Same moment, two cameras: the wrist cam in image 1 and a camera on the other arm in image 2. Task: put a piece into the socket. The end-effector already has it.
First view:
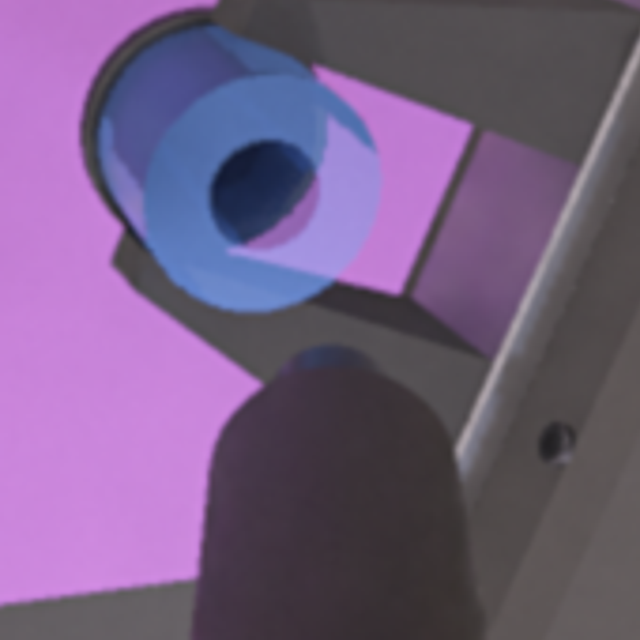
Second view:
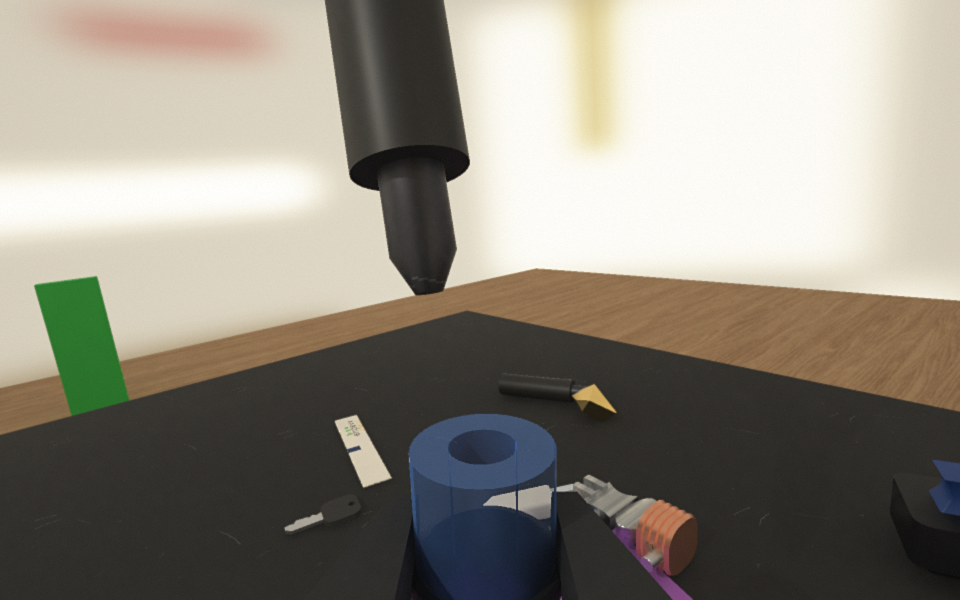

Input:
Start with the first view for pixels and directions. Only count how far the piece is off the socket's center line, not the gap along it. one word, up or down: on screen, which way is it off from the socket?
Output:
down

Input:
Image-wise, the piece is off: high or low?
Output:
Low

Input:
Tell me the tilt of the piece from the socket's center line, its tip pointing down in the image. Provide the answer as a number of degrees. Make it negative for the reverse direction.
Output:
-0.1

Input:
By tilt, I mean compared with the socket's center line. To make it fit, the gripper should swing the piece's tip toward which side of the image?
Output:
Left

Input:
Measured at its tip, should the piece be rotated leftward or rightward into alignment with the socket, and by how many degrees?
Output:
Leftward, 18.0°
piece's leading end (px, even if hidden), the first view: (330, 371)
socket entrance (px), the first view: (264, 194)
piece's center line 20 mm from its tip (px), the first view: (333, 483)
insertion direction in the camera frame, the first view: [-0.31, -0.29, 0.91]
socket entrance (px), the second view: (482, 445)
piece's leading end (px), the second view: (429, 292)
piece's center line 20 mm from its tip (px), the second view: (410, 168)
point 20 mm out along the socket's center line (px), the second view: (478, 331)
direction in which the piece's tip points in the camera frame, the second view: [0.16, 0.98, -0.08]
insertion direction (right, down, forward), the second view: [0.03, 0.98, 0.20]
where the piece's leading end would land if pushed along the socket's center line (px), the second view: (437, 449)
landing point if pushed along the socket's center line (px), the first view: (243, 265)

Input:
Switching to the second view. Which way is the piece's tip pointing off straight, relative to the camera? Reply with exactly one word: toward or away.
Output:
toward

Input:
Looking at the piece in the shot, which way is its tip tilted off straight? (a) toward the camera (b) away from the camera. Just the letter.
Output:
a
